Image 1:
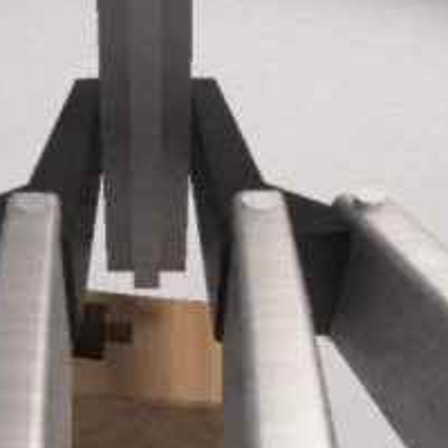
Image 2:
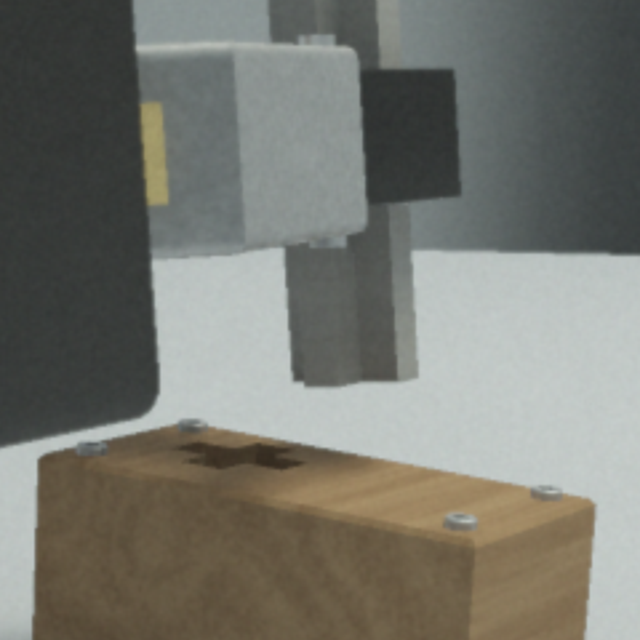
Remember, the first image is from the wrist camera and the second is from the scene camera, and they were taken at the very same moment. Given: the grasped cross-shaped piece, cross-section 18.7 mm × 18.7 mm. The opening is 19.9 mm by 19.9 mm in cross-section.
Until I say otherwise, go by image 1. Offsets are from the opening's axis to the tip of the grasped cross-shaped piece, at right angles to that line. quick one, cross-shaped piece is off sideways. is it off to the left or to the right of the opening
to the right
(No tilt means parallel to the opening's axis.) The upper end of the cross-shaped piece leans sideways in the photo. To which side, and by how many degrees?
Left, 8°
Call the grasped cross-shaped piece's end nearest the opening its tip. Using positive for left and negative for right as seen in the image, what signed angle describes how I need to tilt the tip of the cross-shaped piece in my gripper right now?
8°
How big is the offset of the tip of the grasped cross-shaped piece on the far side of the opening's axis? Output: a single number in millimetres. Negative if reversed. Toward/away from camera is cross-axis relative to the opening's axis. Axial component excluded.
13.6
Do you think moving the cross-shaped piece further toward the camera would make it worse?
No
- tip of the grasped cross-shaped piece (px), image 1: [146, 264]
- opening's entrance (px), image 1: [90, 329]
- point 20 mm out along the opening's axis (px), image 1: [99, 264]
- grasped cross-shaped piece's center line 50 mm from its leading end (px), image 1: [145, 67]
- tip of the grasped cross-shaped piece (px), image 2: [355, 380]
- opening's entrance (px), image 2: [239, 455]
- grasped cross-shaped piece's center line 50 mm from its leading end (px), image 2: [335, 41]
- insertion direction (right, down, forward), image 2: [-0.08, 0.97, 0.23]
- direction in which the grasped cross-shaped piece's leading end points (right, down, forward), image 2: [0.05, 0.99, 0.16]
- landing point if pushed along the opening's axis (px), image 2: [350, 455]
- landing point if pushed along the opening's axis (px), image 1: [139, 299]
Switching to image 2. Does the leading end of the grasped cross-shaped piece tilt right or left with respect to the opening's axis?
right
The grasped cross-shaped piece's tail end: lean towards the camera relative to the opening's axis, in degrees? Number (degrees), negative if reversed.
-4
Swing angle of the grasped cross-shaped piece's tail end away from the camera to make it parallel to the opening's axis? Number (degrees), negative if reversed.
-4
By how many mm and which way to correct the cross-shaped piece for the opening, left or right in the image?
16.5 mm left
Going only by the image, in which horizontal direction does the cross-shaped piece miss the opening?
Rightward
